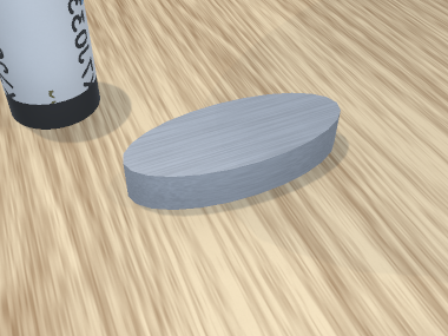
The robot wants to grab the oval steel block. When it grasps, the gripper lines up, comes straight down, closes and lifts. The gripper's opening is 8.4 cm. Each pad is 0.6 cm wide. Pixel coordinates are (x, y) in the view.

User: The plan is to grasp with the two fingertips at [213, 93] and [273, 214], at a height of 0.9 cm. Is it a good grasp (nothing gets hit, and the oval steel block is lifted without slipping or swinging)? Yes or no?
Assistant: Yes
